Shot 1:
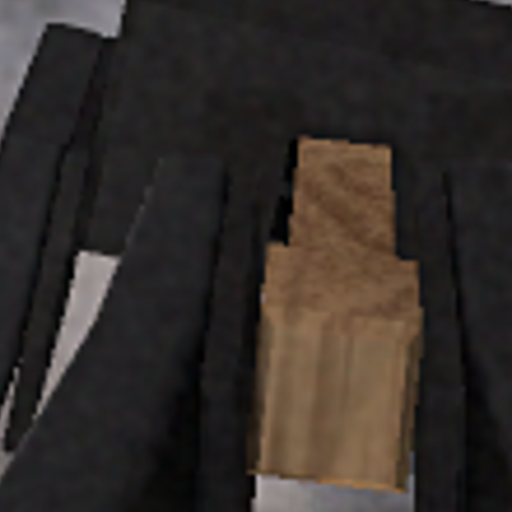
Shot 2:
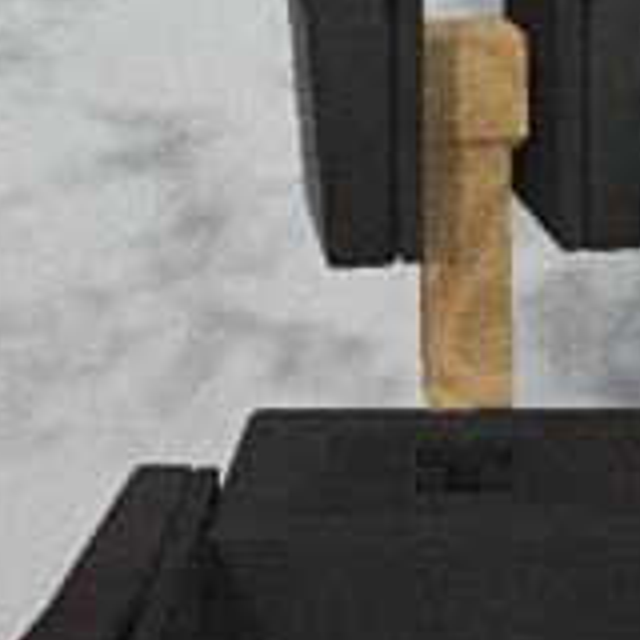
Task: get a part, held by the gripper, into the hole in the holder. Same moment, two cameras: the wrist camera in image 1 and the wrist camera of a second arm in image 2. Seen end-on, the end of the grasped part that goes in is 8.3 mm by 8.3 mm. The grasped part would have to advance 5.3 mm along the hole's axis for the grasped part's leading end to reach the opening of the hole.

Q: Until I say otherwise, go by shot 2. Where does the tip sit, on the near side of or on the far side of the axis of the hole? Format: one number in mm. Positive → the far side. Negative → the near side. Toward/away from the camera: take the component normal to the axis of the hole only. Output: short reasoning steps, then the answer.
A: Shot 2: tip at (467, 395), hole at (463, 469)
Shot 1: tip at (340, 188), hole at (329, 199)
Let g be the gap along the axis, d the offset away from shot 2's camera, and s the offset to the right in shot 2
s ≈ 0.3 mm
In shot 2 it looks 6.4 mm out along the axis: 0.92 g + 0.4 d = 6.4
In shot 1 it looks -1.0 mm out along the axis: 0.44 g - 0.88 d + 0.16 s = -1.0
Solving: g = 5.3 mm, d = 3.8 mm
=> 3.8
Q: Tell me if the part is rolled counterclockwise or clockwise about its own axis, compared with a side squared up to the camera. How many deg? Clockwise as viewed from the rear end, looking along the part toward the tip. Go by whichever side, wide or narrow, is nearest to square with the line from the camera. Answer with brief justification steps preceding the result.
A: Across its tip, its midline runs from (424, 398) to (509, 393)
Square to the camera, that would run from (424, 396) to (509, 394)
So it's rolled about 6° counterclockwise
=> 6° counterclockwise
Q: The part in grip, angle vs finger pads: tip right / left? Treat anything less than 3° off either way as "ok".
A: ok
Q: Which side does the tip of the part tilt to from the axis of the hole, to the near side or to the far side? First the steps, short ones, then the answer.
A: If it were straight, the part would be seen about 69° from end-on
It's seen about 72° from end-on
Its rear end leans 72 - 69 = 3° to the far side, so its tip points to the near side
=> Near side
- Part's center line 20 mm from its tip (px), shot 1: (337, 296)
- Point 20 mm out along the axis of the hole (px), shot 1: (326, 321)
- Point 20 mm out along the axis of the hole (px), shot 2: (463, 253)
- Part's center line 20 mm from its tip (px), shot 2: (462, 183)
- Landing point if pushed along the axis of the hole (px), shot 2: (466, 451)
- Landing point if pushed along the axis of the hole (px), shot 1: (340, 160)
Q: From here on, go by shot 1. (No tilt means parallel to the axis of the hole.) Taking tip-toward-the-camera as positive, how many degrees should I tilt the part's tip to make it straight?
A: 3 degrees
